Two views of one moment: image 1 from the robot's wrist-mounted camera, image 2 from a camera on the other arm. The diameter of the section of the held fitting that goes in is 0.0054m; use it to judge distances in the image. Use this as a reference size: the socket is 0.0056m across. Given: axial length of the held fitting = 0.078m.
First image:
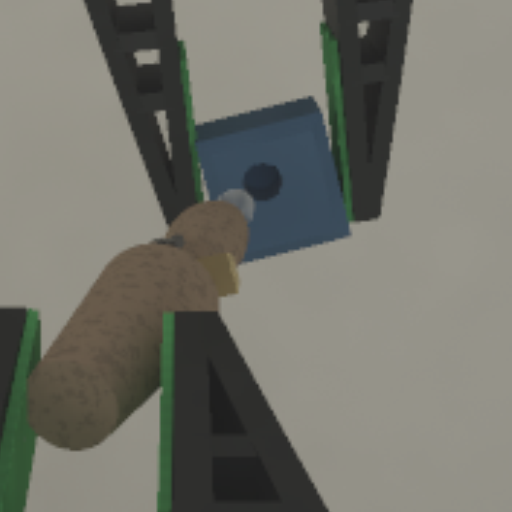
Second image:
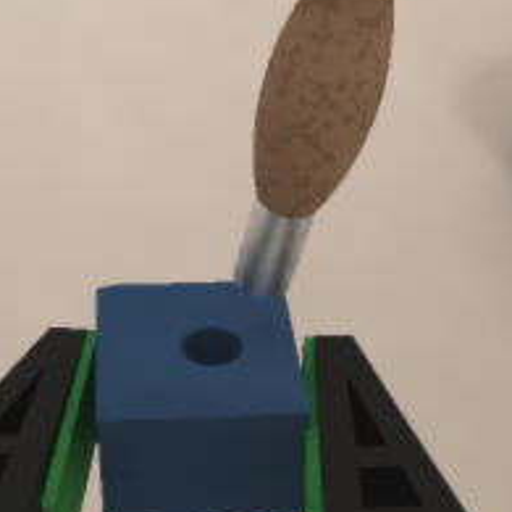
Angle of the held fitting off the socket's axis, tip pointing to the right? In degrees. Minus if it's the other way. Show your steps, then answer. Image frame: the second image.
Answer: Tip at [261, 279]
20 mm back along its center line: [319, 98]
If it were straight, that would be at [266, 87]
The difference has a component of 52.6 px to the right
At about 12.11 px/mm, that's 52.6 / 12.11 = 4.3 mm
Its back end leans asin(4.3 / 20) = 12° that way, so its tip points to the left
Final answer: -12
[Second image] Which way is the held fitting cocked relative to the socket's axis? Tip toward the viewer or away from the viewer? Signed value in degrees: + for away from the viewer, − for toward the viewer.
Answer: 2
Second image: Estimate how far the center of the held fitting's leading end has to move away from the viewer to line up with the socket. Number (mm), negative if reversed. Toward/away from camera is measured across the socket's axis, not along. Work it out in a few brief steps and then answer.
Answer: The second image: tip at [261, 279], socket at [212, 345]
The first image: tip at [236, 206], socket at [262, 182]
Let g be the gap along the axis, d the offset away from the second image's camera, and s the offset to the right in the second image
s ≈ 4.3 mm
In the second image it looks 6.0 mm out along the axis: 0.76 g + 0.65 d - 0.02 s = 6.0
In the first image it looks 2.3 mm out along the axis: 0.23 g + 0.96 d - 0.13 s = 2.3
Solving: g = 6.9 mm, d = 1.3 mm
Final answer: -1.3
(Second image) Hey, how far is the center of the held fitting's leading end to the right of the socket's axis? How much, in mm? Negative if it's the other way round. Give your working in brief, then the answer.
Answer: Tip at [261, 279], socket at [212, 345]
Gap along the axis ≈ 6.9 mm
Pushed straight in, it lands at [259, 337]
Its miss has a component of 46.9 px to the right
Scale that way ≈ 10.86 px/mm
Offset = 46.9 / 10.86 = 4.3 mm
Final answer: 4.3
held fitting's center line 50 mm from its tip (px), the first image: [148, 312]
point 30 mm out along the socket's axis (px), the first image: [277, 236]
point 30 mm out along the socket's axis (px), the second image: [214, 60]
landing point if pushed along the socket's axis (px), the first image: [234, 195]
